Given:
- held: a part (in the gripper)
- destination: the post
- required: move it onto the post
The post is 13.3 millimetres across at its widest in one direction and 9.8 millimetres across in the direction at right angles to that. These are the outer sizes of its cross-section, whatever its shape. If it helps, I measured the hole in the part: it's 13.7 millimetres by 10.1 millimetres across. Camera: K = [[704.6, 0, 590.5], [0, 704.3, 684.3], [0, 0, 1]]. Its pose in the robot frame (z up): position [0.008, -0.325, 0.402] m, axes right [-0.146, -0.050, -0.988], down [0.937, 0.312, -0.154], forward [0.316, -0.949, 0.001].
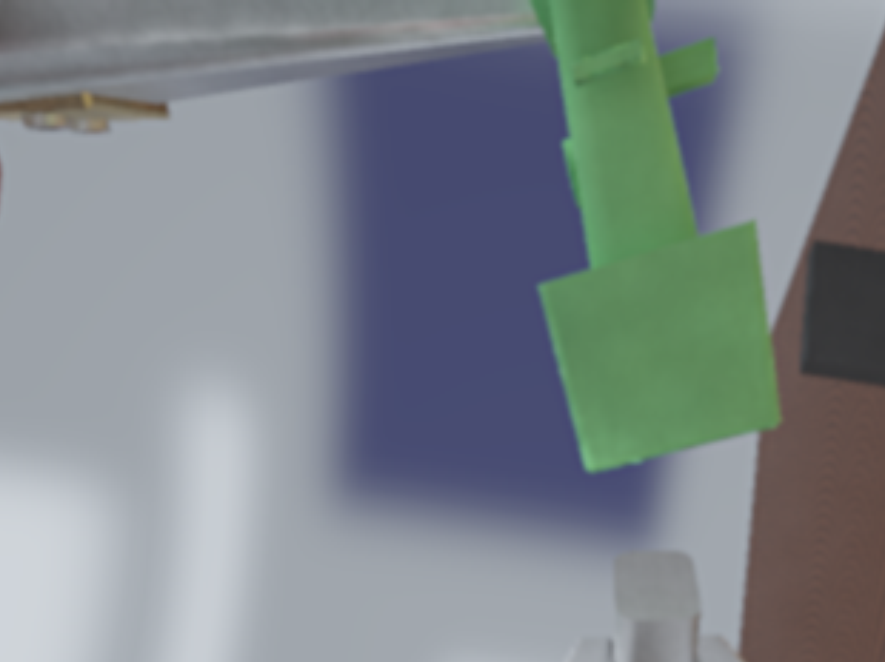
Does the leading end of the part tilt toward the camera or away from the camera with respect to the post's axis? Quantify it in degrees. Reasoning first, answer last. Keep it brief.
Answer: If it were straight, the part would be seen about 65° from end-on
It's seen about 79° from end-on
Its back end leans 79 - 65 = 14° away from the camera, so its leading end points toward the camera
So: Toward, 14°

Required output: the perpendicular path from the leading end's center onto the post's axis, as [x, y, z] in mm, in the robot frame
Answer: [0.7, 1.0, 1.4]

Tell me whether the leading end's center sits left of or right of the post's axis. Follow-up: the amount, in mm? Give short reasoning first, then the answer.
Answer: Leading end at x=677, y=426, post at x=655, y=583
Gap along the axis ≈ 18.6 mm
Pushed straight on, it lands at x=668, y=577
Its miss has a component of 12.2 px right
Scale that way ≈ 8.51 px/mm
Offset = 12.2 / 8.51 = 1.4 mm
So: Right, 1.4 mm

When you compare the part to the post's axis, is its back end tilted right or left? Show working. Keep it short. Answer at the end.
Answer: Leading end at x=677, y=426
30 mm back along its center line: x=603, y=41
If it were straight, that would be at x=703, y=10
The difference has a component of 101.9 px left
At about 13.49 px/mm, that's 101.9 / 13.49 = 7.6 mm
Its back end leans asin(7.6 / 30) = 15° that way, so its leading end points right
So: Left

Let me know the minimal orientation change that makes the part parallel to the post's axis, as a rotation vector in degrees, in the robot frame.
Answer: [-8, -12, -13]

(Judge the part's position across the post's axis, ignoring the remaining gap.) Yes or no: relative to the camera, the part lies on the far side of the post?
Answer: Yes

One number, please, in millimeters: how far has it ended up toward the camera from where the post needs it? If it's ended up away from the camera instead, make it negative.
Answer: -1.2 mm

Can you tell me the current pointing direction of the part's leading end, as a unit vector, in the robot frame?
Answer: [0.90, -0.22, -0.38]

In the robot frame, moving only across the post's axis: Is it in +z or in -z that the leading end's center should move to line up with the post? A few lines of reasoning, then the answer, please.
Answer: Move right ≈ -1.4 mm, along [-0.12, 0.05, -0.99]
Move away from the camera ≈ -1.2 mm, along [-0.46, -0.89, 0.01]
z: -1.4 × -0.99 + -1.2 × 0.01 = 1.4 mm
So: +z
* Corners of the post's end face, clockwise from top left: x=612, y=551, x=691, y=549, x=704, y=618, x=615, y=621
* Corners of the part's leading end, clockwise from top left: x=599, y=426, x=751, y=386, x=783, y=426, x=586, y=475
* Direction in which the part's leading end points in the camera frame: [0.25, 0.83, 0.49]
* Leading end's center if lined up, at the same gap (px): x=662, y=431
